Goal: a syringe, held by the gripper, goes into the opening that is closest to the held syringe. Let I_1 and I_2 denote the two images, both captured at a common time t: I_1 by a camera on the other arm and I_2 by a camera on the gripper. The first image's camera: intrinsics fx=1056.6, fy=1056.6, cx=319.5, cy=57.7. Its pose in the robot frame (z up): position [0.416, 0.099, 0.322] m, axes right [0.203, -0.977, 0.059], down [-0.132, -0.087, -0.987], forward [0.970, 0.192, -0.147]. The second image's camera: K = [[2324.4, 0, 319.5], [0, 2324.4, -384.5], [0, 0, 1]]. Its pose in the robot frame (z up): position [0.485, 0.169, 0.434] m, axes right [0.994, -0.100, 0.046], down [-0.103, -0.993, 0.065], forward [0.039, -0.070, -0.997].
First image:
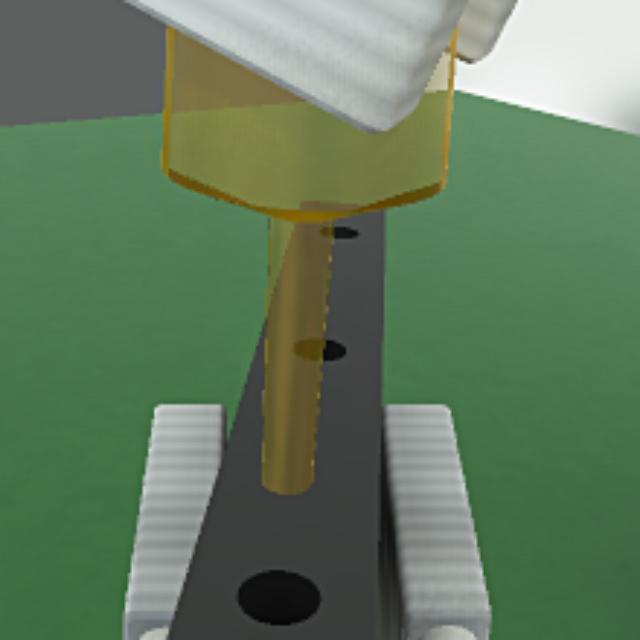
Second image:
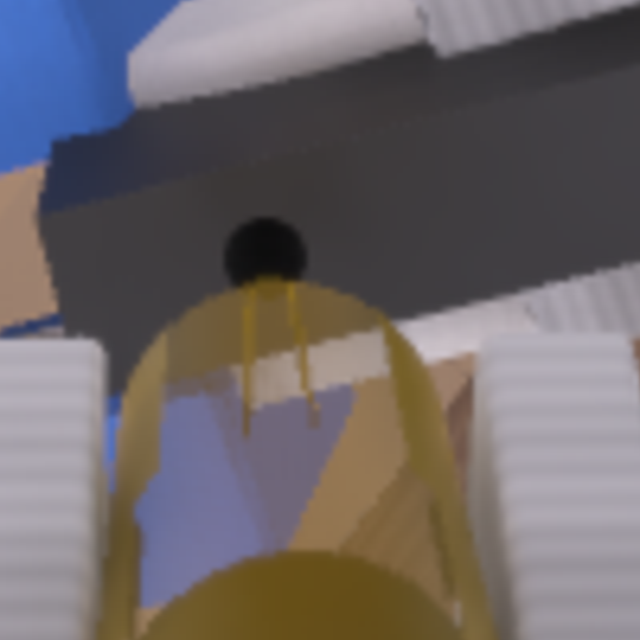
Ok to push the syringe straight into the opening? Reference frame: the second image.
Yes. It's lined up and straight, so push it straight in.
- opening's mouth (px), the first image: x=279, y=596
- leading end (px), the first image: x=286, y=480
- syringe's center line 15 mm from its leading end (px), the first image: x=298, y=274
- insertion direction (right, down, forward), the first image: [-0.06, 0.99, 0.15]
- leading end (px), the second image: x=271, y=303
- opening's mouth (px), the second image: x=265, y=258
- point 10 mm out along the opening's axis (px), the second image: x=268, y=309
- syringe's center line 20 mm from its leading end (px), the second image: x=279, y=426
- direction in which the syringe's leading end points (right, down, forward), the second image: [-0.05, -0.06, 1.00]
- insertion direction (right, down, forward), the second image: [-0.05, -0.06, 1.00]
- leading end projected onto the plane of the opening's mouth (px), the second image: x=268, y=258
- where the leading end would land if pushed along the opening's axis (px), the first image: x=280, y=595
